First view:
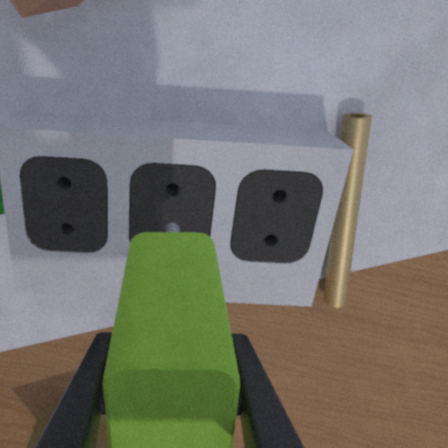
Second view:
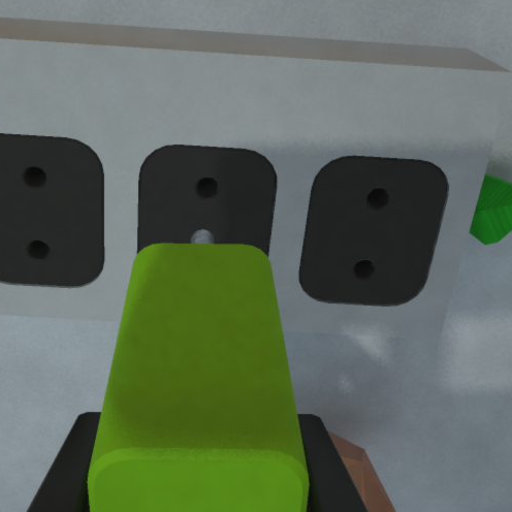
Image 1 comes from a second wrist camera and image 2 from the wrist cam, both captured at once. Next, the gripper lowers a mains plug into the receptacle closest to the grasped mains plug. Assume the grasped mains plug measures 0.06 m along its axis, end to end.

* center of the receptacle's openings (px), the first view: (171, 213)
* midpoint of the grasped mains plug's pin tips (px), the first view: (172, 254)
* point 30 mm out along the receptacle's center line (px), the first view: (170, 257)
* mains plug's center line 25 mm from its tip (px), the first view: (171, 307)
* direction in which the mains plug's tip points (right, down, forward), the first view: [0.00, -0.42, 0.91]
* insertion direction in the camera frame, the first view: [0.00, -0.42, 0.91]
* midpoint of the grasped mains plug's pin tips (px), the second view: (202, 281)
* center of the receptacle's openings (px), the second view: (204, 225)
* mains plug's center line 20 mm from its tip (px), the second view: (201, 345)
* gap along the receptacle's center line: 26.5 mm
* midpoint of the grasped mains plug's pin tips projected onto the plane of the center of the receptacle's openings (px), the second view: (203, 220)
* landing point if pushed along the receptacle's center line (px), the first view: (172, 216)

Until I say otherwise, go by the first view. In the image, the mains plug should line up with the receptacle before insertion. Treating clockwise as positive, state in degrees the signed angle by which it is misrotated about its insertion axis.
-3.0°

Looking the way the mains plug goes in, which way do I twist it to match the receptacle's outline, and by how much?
Clockwise, 3.0°

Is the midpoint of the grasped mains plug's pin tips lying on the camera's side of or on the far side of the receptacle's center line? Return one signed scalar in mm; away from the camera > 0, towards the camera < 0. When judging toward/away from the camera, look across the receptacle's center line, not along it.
1.2

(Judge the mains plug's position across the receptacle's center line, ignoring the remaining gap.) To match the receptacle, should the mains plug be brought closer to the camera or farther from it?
Closer

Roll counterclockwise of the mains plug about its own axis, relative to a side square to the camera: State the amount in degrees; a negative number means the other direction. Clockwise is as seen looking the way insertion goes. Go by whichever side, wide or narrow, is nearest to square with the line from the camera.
-0.2

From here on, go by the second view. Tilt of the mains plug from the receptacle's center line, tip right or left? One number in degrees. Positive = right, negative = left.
0.0
